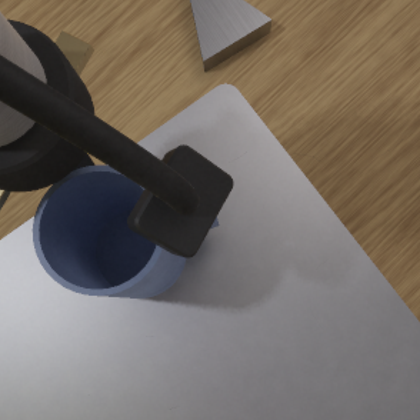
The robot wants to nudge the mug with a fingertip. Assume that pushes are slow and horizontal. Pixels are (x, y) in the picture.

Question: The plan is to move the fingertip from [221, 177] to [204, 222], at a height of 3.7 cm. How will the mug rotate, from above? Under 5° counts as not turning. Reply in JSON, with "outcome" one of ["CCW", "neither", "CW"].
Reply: {"outcome": "CW"}
